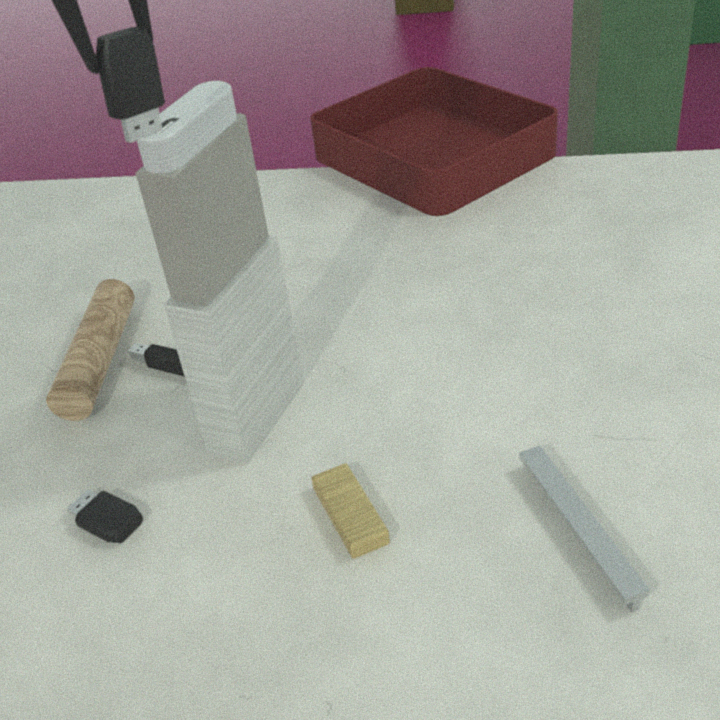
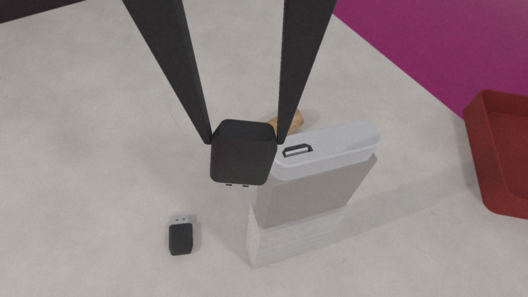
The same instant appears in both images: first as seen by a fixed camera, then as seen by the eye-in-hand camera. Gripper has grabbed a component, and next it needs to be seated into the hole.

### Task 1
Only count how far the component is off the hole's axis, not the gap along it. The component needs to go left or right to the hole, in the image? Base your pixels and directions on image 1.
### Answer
Right
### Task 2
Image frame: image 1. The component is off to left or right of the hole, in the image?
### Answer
Left
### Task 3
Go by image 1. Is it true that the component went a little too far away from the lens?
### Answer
No
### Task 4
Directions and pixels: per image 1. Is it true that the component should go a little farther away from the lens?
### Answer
Yes
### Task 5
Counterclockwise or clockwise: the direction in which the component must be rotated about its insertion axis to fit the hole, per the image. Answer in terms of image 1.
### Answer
counterclockwise
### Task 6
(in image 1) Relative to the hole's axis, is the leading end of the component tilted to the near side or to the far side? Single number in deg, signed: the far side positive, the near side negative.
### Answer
-4
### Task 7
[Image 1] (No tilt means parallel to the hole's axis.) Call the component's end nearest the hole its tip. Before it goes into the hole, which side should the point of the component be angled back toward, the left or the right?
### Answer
It should be angled back toward the right.
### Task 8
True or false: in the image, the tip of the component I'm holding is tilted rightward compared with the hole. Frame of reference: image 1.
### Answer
False
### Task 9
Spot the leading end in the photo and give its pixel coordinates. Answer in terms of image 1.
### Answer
(142,135)
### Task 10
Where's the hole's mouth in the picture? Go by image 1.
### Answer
(164,125)
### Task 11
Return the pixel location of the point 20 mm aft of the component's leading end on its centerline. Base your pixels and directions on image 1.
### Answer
(130,78)
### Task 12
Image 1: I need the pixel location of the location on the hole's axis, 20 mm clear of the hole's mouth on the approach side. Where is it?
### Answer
(152,75)
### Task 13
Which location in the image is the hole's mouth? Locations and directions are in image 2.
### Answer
(297,149)
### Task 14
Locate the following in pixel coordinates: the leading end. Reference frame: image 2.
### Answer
(236,185)
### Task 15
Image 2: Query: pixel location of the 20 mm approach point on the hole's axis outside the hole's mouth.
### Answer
(304,123)
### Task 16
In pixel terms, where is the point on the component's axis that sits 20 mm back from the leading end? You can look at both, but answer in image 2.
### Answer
(242,157)
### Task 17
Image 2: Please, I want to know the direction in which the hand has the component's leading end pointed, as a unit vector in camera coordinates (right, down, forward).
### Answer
[-0.16, 0.57, 0.81]
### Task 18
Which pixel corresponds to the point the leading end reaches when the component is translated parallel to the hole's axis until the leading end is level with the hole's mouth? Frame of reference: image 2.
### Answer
(236,199)
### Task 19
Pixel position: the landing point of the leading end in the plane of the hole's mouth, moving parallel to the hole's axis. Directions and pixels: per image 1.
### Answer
(152,169)
